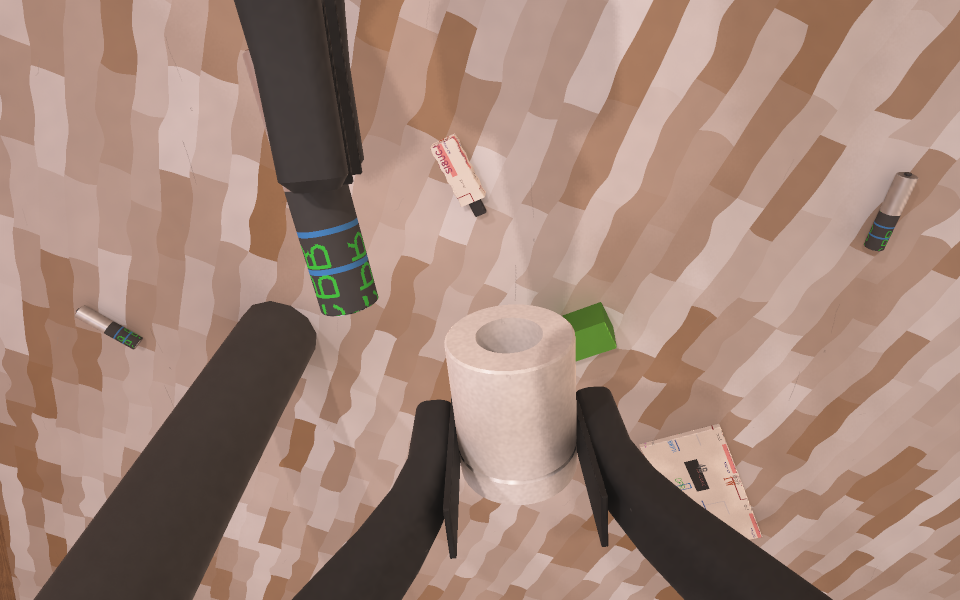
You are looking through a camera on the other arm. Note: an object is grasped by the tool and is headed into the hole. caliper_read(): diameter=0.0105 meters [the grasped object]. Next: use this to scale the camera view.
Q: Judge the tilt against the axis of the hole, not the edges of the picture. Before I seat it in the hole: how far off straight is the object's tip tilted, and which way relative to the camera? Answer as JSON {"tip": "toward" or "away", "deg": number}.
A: {"tip": "toward", "deg": 8.3}
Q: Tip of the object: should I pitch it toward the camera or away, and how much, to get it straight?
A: Away, 8.3°
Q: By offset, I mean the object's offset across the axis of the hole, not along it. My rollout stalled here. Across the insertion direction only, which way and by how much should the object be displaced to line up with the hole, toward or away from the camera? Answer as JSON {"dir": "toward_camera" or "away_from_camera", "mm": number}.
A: {"dir": "toward_camera", "mm": 9.6}
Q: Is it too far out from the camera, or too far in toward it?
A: Too far out from the camera, 9.6 mm.
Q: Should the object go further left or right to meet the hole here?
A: right
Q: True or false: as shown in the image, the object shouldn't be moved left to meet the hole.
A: True
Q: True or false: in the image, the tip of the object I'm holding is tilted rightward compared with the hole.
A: True
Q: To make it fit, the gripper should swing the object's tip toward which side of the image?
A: Left
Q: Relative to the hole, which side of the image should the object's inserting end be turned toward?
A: Left
